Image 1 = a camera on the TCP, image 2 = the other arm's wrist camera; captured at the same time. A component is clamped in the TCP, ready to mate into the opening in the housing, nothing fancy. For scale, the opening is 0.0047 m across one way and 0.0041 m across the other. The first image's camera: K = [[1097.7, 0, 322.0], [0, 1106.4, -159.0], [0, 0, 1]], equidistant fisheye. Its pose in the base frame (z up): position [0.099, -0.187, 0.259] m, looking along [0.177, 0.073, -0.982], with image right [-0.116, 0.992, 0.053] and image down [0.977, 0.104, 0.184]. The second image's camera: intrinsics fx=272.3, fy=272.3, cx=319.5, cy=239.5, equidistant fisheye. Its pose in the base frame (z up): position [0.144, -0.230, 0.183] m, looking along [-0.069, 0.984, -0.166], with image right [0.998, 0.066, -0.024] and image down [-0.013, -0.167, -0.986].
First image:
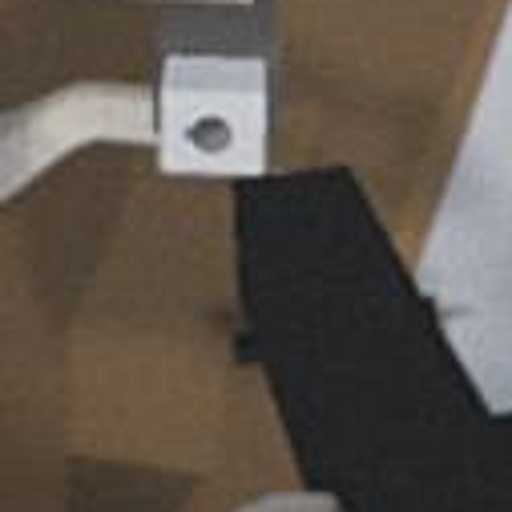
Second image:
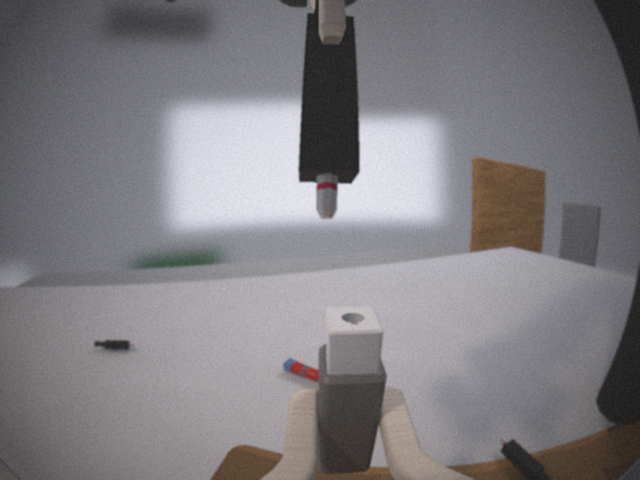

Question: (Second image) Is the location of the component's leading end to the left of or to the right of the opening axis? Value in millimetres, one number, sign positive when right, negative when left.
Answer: -5.0
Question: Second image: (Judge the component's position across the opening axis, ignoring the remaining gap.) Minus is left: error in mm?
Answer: -5.0 mm
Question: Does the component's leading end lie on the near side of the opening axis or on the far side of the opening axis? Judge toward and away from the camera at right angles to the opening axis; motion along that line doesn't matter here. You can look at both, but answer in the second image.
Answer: Far side
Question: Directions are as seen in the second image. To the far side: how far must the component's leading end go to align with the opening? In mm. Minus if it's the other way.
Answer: -5.0
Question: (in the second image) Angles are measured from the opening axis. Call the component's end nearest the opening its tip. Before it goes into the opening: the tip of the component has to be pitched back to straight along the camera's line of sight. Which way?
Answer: Away from the lens
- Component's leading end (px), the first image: [270, 180]
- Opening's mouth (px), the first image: [211, 135]
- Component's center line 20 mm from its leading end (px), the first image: [335, 330]
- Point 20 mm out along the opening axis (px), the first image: [202, 247]
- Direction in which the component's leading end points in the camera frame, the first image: [-0.26, -0.23, 0.94]
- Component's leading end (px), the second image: [326, 218]
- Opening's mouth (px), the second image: [353, 317]
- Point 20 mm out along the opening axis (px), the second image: [356, 200]
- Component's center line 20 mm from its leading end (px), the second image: [328, 117]
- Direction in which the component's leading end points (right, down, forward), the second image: [-0.02, 1.00, -0.04]
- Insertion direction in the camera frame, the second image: [0.00, 0.99, 0.16]
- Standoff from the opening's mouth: 16.7 mm
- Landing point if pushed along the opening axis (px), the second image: [326, 305]
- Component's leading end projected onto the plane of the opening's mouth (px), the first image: [268, 94]
